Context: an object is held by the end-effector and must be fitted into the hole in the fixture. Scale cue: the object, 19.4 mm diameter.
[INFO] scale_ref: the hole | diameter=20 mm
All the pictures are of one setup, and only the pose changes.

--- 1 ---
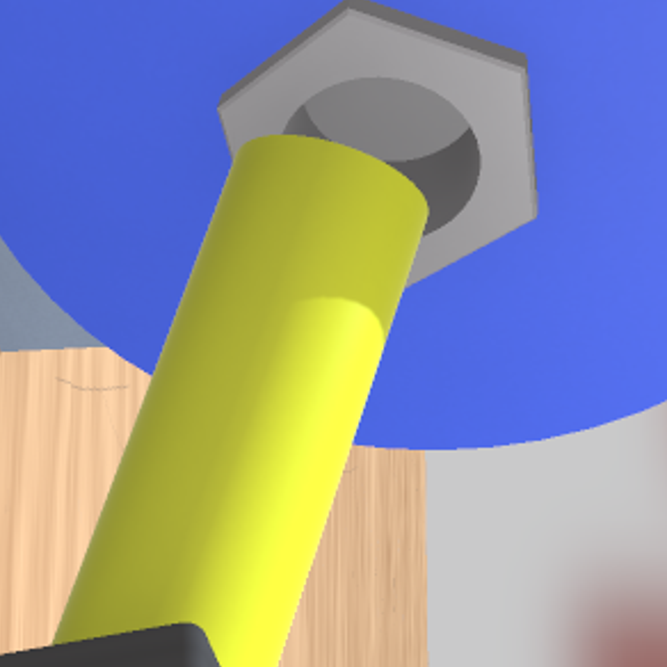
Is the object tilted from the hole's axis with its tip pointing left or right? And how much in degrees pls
right, 7 deg
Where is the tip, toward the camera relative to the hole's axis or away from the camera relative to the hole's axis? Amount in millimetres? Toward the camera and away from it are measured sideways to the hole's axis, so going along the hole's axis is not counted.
toward, 0.8 mm
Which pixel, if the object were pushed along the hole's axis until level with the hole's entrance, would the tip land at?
(337, 152)

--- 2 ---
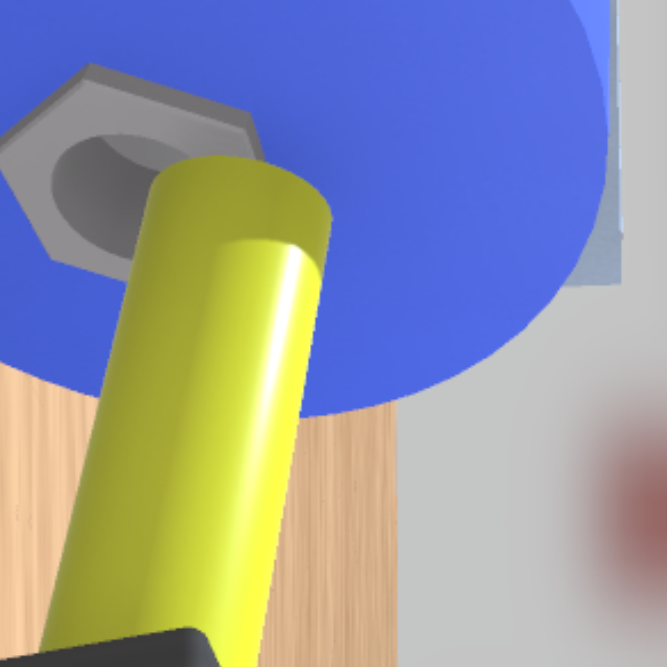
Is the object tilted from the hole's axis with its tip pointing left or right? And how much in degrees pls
left, 3 deg
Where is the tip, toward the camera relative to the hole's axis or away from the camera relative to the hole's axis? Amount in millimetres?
toward, 6.4 mm
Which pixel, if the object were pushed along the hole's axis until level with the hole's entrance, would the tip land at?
(244, 191)

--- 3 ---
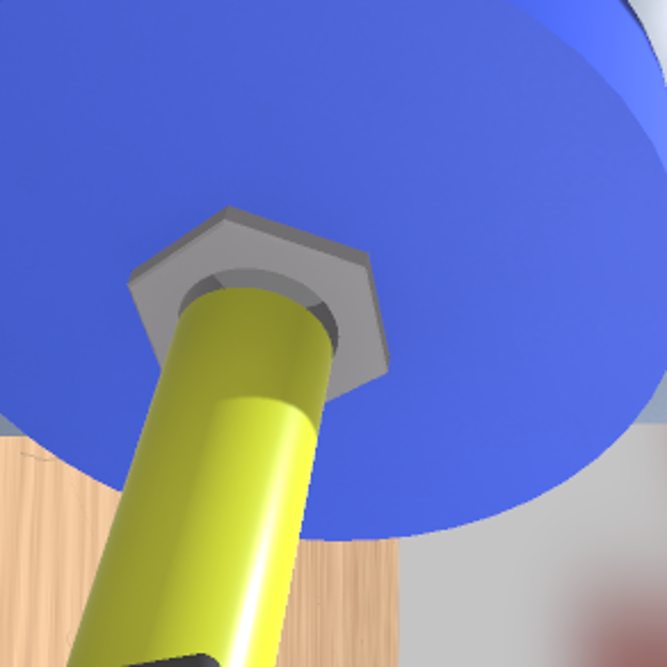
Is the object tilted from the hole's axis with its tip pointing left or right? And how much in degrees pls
0 deg
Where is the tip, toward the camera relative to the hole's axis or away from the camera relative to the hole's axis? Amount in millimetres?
0.0 mm
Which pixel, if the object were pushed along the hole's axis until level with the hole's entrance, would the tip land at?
(257, 330)

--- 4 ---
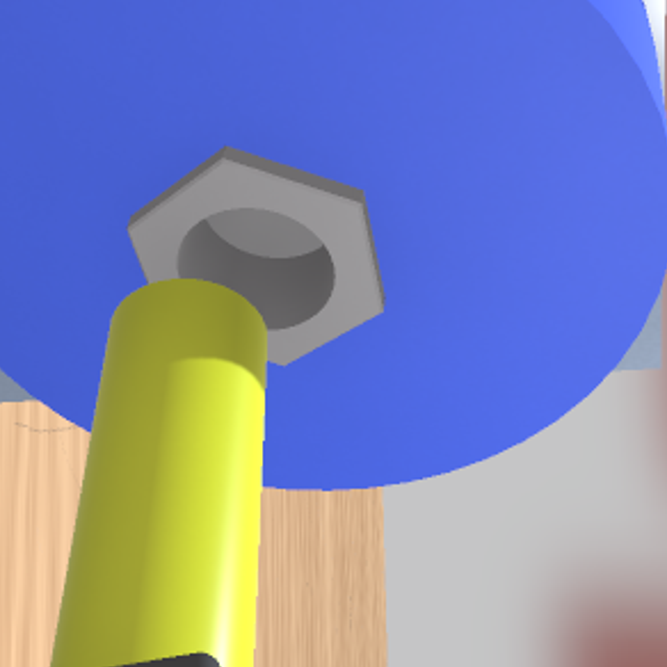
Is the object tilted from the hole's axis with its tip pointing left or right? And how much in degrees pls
left, 7 deg
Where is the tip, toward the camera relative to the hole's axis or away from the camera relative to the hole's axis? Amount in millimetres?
away, 3.7 mm
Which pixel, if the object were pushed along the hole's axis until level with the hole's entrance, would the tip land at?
(203, 282)

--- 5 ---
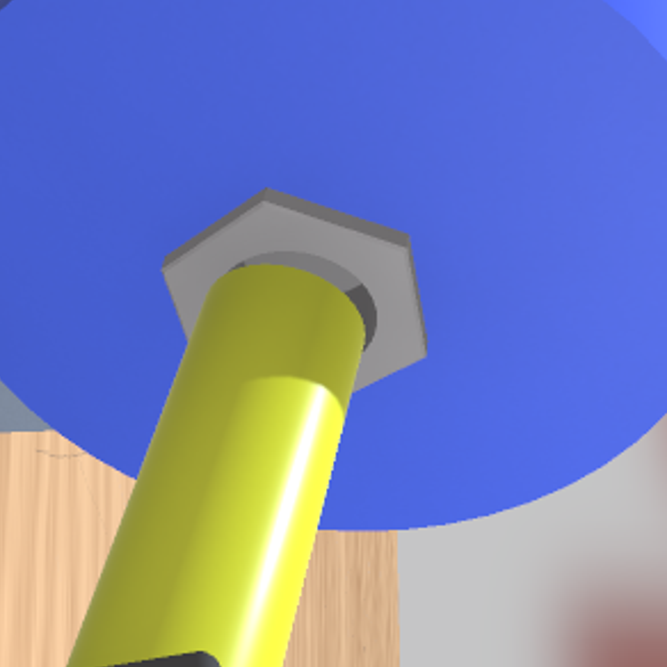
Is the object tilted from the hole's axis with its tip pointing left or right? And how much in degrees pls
right, 4 deg
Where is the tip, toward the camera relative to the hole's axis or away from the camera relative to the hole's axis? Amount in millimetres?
toward, 2.1 mm
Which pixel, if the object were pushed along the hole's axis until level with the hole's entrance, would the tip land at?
(287, 301)

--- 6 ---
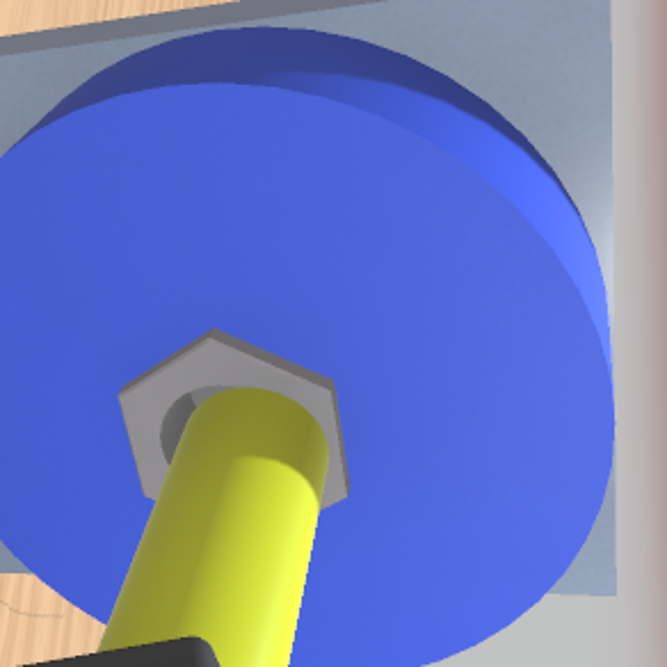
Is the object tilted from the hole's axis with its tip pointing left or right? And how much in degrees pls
left, 3 deg
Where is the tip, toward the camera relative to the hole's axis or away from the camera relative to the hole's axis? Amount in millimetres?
toward, 3.6 mm
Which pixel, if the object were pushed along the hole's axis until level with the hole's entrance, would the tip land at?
(260, 436)

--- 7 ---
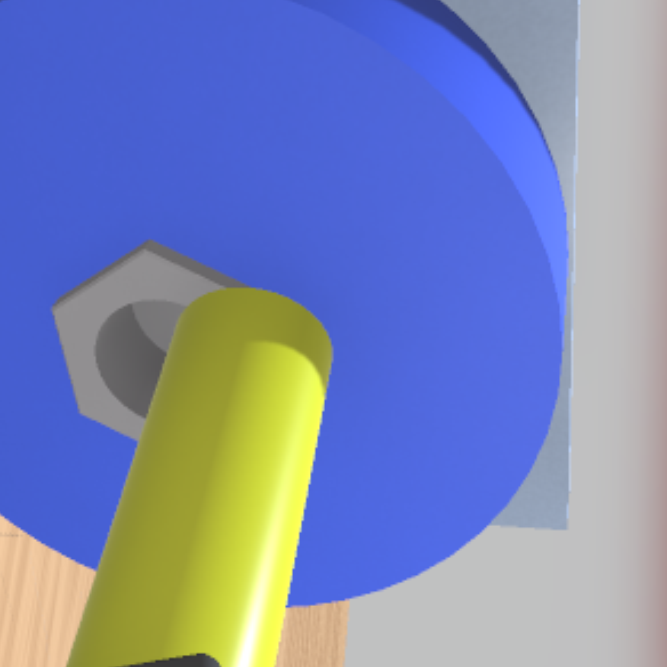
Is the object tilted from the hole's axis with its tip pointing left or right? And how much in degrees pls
left, 7 deg
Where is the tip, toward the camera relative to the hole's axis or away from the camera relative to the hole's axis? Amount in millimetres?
toward, 11.1 mm
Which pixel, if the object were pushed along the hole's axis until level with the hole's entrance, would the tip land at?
(259, 332)

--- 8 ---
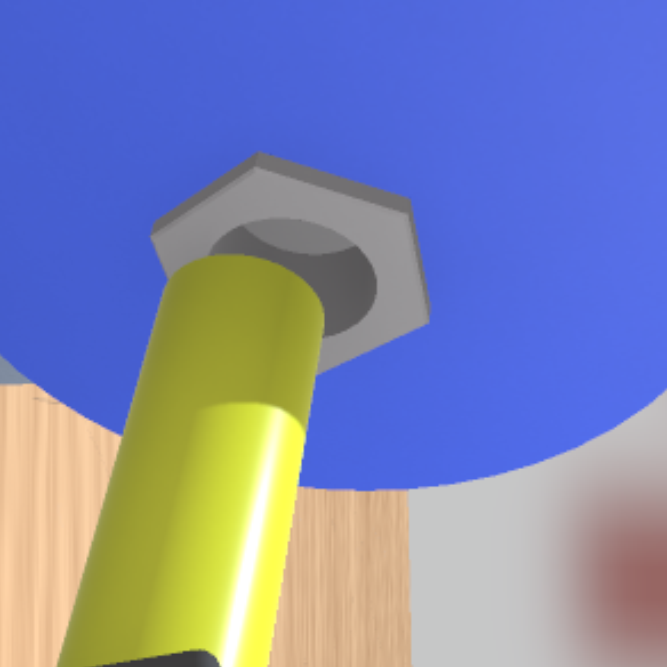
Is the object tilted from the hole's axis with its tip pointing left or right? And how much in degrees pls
0 deg
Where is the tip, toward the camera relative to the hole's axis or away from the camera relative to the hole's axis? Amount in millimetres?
away, 4.4 mm
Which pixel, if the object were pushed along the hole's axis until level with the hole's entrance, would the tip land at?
(245, 299)
